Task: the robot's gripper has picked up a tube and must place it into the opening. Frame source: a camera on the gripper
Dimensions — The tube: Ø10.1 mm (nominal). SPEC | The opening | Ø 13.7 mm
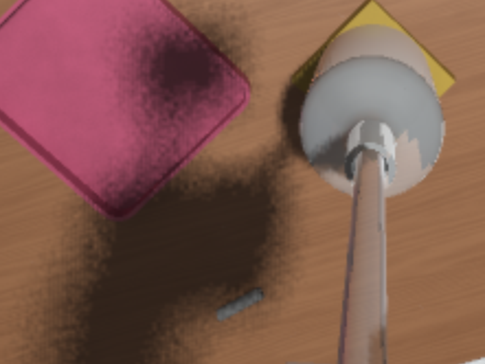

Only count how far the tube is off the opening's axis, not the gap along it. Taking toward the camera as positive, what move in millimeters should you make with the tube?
-8.7 mm
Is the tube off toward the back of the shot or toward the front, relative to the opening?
Toward the front
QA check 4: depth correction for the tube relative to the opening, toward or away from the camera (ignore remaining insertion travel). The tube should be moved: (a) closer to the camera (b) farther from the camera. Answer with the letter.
b
